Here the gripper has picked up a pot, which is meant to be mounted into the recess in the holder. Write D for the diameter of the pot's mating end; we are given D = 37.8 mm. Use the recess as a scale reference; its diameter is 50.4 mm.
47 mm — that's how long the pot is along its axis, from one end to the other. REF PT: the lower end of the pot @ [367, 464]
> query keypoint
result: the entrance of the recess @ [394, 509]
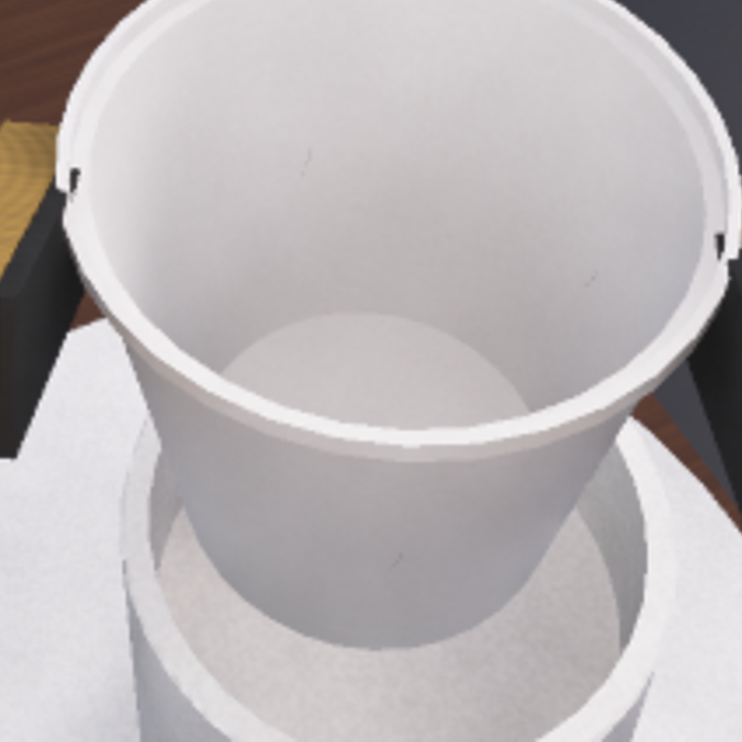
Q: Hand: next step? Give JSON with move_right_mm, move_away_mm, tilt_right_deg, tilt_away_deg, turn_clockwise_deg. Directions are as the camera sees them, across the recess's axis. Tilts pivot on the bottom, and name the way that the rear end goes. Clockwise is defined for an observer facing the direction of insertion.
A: {"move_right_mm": 3.2, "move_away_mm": -1.3, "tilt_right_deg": 0, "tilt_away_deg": 0, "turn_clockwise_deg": 0}
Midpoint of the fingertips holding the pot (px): [384, 222]
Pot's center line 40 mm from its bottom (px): [388, 200]
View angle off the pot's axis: 32.3°
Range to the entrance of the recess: 17.4 cm
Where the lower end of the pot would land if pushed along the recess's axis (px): [364, 493]
